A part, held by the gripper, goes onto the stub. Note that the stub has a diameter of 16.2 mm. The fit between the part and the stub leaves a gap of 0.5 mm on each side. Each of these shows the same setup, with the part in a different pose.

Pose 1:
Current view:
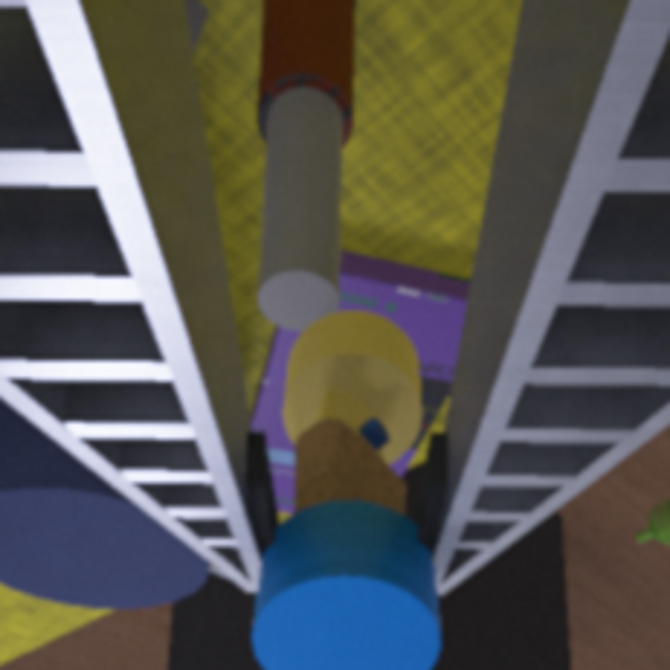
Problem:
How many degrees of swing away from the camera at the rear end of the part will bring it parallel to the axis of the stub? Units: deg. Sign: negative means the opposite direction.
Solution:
19
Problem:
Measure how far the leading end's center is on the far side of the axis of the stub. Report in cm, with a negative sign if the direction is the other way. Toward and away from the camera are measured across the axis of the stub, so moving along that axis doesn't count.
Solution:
-0.16
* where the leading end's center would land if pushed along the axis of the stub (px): (354, 298)

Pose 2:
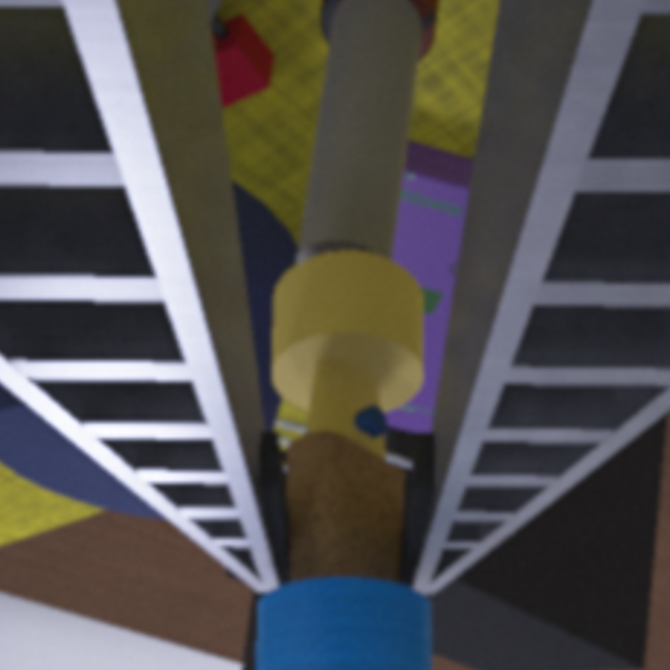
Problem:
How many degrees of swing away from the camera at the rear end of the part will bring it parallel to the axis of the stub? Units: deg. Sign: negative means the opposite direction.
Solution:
4
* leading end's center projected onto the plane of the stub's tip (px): (352, 272)

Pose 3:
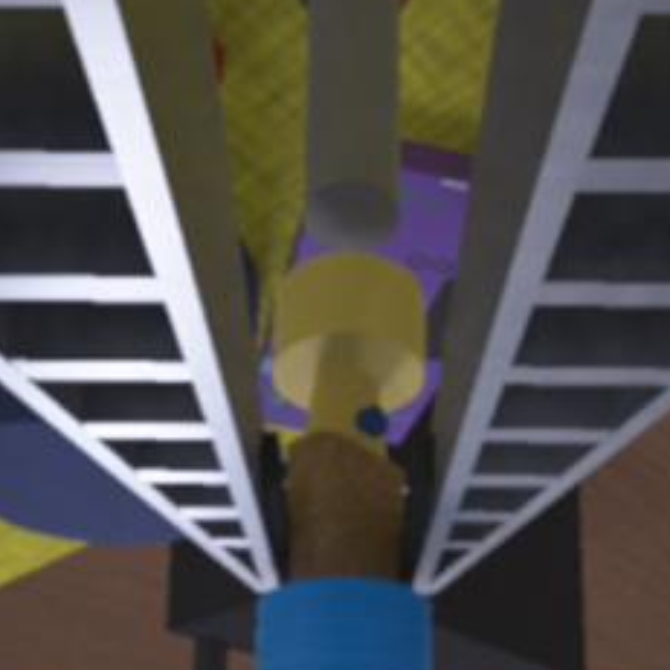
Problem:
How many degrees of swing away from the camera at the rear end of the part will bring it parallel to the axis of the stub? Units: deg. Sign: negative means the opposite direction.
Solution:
0
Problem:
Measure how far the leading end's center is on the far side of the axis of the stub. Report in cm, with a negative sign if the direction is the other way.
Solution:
0.67
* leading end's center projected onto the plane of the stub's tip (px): (350, 246)

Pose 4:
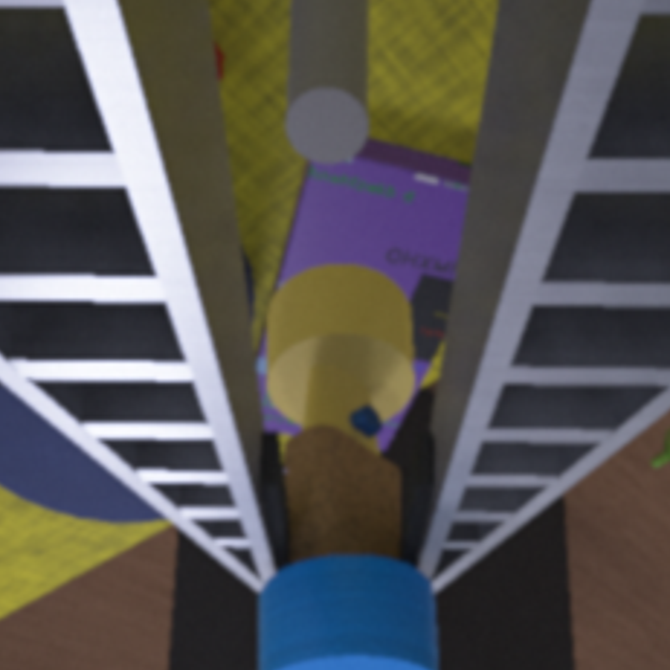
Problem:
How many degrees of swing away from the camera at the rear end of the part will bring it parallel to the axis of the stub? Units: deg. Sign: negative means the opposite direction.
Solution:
1
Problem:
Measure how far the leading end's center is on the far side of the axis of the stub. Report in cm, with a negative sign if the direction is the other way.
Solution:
-0.31
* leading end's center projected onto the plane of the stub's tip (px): (342, 113)

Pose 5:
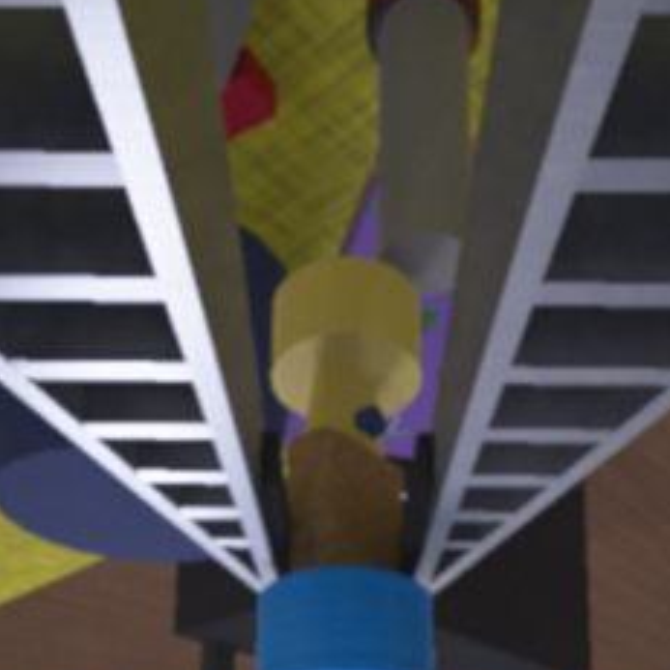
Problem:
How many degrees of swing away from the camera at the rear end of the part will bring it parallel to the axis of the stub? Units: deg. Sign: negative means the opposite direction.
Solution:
3
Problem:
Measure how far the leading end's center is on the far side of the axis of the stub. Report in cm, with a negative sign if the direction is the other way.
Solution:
0.30
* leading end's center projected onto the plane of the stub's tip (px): (347, 279)

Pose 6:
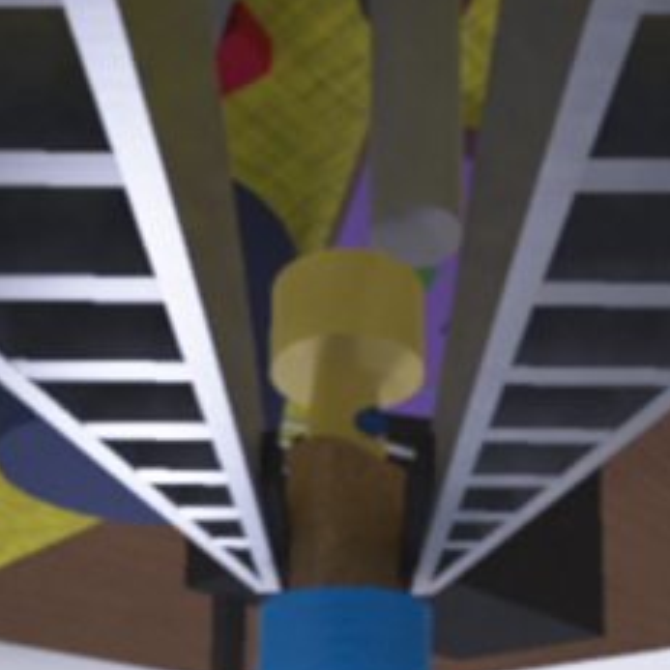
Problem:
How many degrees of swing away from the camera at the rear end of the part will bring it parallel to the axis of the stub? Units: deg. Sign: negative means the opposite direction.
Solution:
0
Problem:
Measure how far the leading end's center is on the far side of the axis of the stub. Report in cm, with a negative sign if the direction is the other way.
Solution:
-0.13
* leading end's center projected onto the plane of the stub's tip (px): (349, 234)

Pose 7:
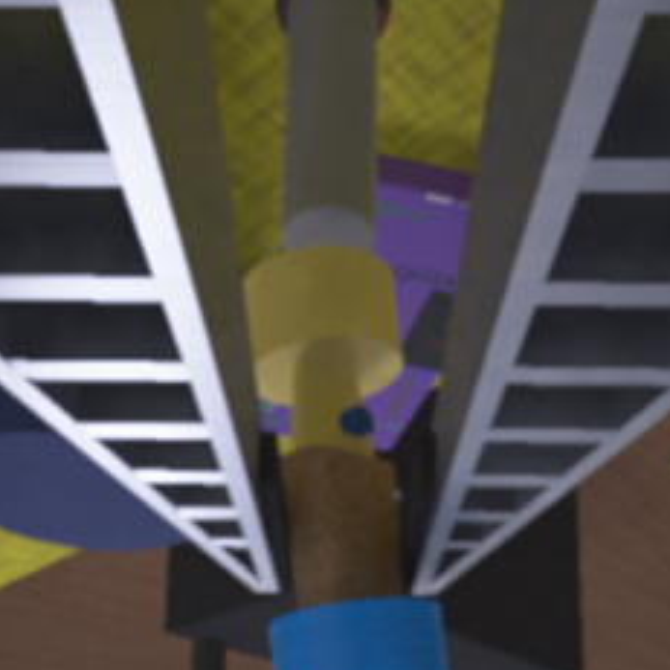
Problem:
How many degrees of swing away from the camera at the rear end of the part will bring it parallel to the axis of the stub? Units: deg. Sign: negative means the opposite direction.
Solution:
-8
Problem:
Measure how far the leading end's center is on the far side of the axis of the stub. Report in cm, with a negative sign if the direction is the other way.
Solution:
-0.45
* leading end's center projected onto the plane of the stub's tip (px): (316, 222)

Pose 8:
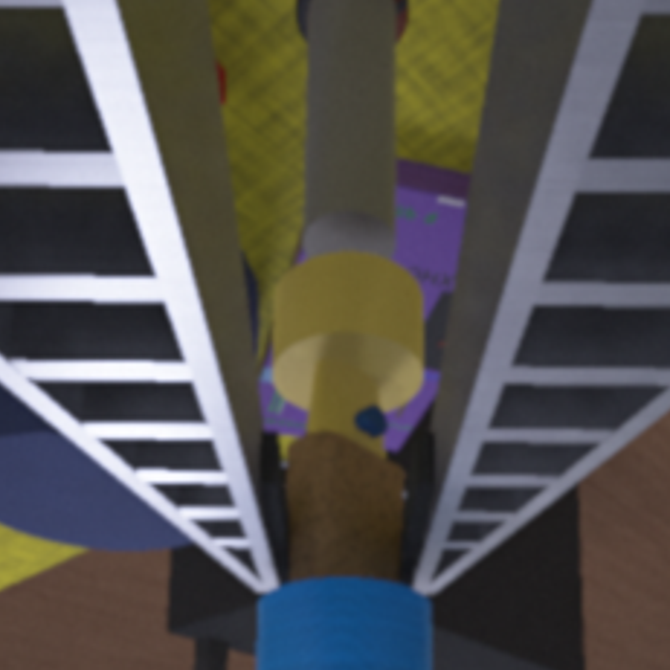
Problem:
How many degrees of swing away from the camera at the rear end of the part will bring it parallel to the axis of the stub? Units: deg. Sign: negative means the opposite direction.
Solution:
0
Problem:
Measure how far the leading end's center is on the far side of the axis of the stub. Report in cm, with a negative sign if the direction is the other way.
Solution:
0.00
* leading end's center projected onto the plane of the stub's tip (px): (349, 245)
